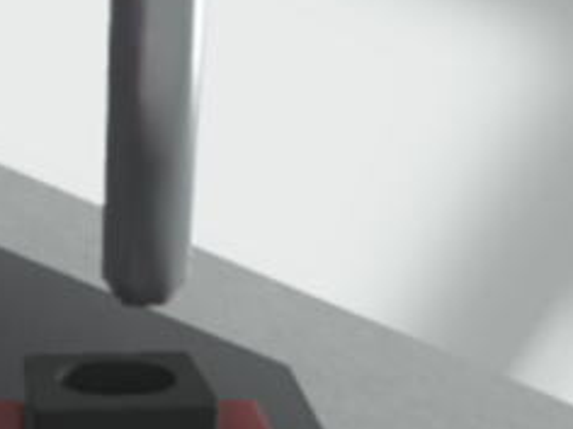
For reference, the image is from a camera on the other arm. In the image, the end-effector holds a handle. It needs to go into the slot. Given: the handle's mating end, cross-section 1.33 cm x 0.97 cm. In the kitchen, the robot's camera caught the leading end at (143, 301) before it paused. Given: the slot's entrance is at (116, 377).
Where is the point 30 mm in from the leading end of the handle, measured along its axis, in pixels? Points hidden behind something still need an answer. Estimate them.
(152, 95)

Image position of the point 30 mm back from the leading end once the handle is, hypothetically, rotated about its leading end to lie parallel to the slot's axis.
(152, 95)

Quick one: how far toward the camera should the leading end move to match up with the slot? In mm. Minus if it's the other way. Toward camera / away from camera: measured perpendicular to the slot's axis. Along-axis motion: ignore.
4.9

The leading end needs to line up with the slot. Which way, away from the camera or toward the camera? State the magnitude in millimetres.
toward, 4.9 mm

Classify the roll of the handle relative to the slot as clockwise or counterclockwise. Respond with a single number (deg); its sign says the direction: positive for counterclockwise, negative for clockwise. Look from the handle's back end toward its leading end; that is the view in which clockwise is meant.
4

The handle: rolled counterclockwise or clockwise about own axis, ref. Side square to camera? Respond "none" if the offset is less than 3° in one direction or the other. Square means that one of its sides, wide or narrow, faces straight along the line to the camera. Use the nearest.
counterclockwise

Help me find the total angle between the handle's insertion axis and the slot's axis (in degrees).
0°
